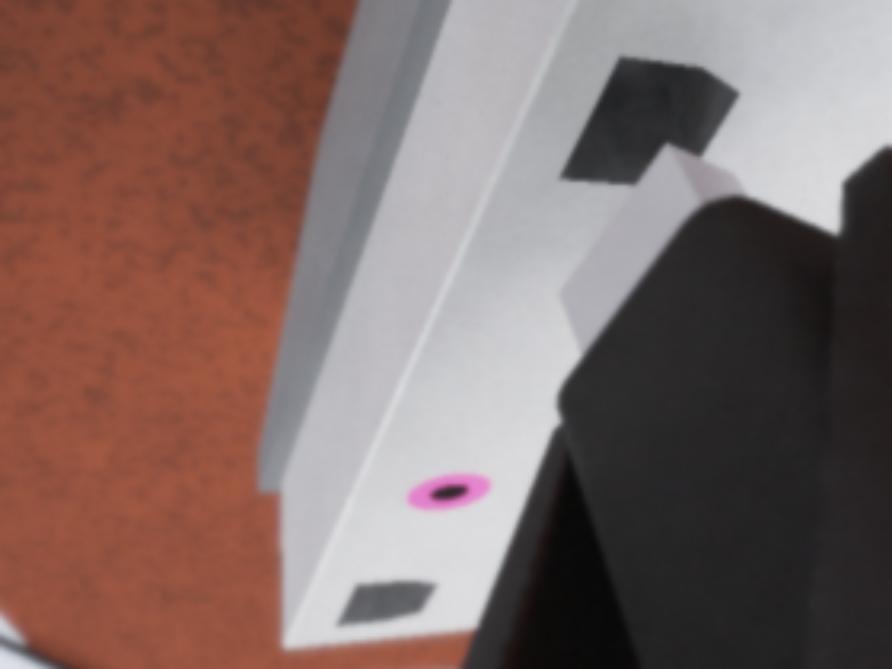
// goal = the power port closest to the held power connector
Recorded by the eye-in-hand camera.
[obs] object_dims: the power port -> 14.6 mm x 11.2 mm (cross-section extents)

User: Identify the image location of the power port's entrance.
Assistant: x=653, y=127

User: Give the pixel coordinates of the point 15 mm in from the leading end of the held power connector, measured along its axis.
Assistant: x=740, y=381

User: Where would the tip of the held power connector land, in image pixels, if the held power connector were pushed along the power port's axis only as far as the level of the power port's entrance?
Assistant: x=639, y=126

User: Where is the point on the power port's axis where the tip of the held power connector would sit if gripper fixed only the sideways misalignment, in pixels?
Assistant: x=683, y=241

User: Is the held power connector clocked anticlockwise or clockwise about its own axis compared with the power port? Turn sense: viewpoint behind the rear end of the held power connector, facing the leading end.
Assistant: clockwise

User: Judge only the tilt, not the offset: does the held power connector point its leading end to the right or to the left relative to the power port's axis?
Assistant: left

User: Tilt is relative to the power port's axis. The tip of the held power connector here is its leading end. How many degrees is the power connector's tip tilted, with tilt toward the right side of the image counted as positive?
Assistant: -9°

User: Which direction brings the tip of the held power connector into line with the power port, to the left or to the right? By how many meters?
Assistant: 0.0010 m right

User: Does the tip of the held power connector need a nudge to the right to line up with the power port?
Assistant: yes

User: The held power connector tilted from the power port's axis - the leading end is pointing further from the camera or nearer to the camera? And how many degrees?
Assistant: 15 degrees further

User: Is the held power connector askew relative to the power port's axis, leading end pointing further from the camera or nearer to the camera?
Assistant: further

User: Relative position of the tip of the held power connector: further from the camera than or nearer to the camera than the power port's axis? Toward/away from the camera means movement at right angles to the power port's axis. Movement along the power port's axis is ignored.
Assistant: nearer

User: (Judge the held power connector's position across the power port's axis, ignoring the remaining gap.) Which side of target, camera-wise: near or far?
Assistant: Near.
